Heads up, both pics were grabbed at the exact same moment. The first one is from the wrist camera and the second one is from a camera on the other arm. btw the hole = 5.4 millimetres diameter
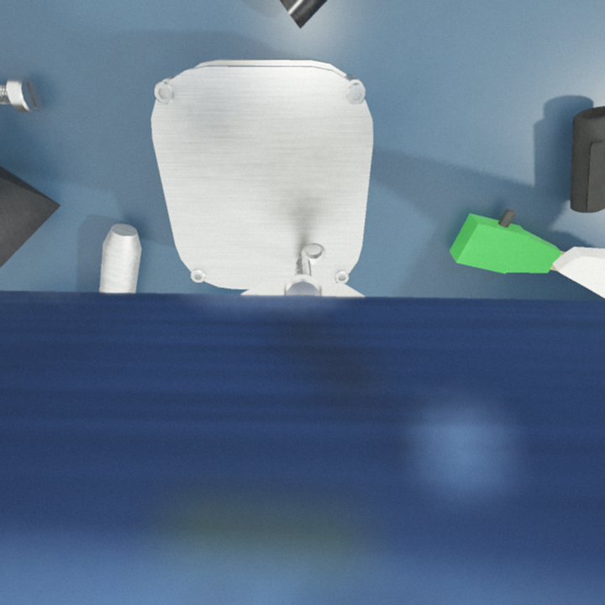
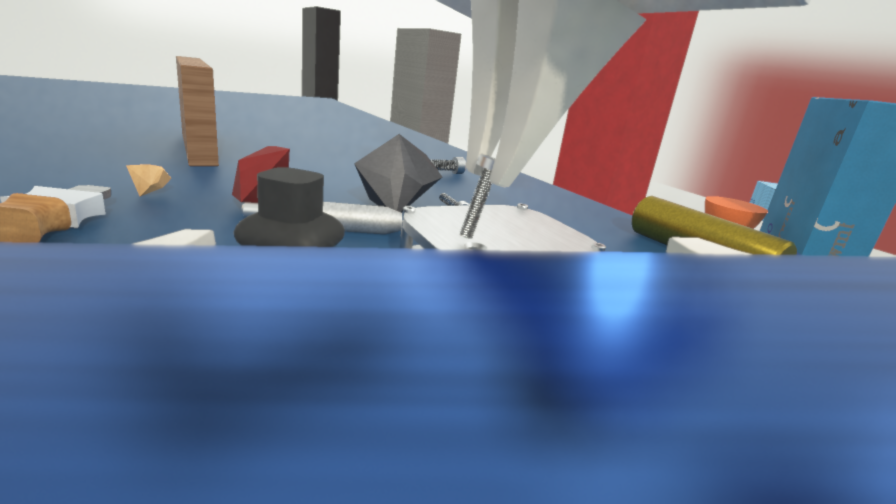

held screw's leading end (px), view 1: (303, 264)
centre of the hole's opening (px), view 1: (313, 253)
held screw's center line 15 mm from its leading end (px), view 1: (303, 280)
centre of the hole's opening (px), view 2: (475, 246)
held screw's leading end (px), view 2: (465, 236)
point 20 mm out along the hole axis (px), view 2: (485, 187)
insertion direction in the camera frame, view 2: [-0.12, 0.92, 0.37]
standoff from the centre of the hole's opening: 2.4 mm
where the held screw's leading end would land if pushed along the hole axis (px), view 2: (464, 243)
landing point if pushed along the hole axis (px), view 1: (303, 260)
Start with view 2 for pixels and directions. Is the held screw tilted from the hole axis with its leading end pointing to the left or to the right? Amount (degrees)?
left, 11.5 degrees
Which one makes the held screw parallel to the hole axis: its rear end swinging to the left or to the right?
left
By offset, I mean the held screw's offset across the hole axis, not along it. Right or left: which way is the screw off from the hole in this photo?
It's off to the left.
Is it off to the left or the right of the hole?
left
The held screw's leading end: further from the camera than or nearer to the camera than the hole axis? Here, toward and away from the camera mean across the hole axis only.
further
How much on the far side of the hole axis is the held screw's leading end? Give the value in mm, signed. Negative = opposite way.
1.5
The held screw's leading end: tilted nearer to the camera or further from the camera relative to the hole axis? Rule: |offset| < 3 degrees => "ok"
nearer
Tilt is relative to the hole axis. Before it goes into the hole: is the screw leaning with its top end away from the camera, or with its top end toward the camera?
away
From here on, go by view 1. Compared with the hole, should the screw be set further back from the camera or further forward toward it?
Further forward
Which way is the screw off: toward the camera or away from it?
Away from the camera, 2.4 mm.
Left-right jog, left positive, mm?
-3.3 mm
